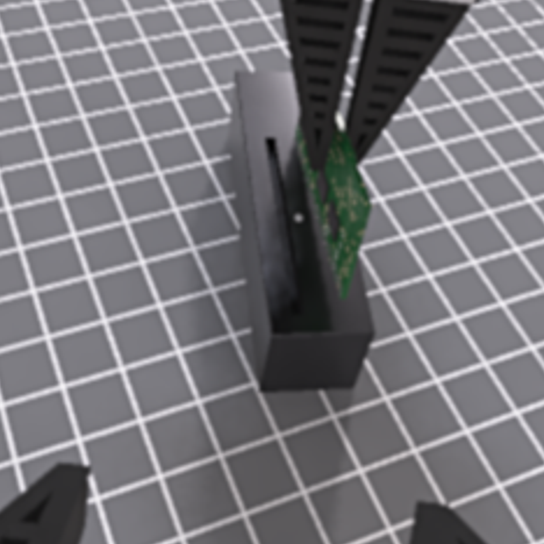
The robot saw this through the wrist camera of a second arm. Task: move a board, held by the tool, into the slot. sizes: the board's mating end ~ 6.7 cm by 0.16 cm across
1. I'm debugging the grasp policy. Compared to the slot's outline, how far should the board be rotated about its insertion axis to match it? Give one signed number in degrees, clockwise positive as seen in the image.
3°
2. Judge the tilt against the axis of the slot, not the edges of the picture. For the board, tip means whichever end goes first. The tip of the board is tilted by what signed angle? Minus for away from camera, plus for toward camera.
+5°
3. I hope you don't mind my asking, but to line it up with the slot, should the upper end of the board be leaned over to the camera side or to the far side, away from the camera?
Camera side
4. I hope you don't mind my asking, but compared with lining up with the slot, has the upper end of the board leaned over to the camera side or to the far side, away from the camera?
Far side
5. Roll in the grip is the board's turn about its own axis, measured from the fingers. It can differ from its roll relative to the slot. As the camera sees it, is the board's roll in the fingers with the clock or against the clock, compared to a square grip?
against the clock
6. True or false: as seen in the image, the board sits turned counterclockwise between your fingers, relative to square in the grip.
True
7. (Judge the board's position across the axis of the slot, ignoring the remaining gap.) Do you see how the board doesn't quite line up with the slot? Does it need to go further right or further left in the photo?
It needs to go further left.
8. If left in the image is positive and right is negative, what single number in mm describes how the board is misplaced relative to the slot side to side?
-10 mm
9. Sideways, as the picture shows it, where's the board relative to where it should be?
Too far right
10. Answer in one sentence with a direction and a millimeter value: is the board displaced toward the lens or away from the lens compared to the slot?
It is displaced 3 mm away from the lens.
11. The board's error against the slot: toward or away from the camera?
Away
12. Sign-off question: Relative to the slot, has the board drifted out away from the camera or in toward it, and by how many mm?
Out away from the camera, 3 mm
